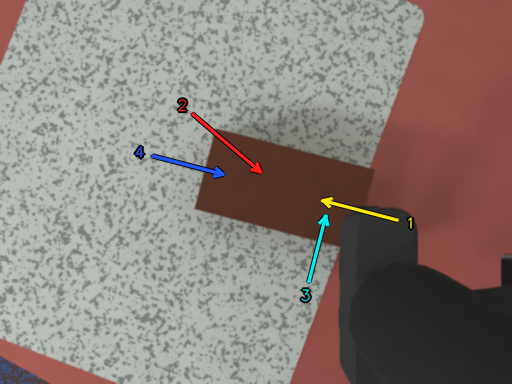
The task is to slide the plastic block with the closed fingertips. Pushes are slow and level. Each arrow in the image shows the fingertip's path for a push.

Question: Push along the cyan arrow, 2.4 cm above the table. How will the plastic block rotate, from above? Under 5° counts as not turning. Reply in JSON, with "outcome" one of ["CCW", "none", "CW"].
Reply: {"outcome": "CCW"}
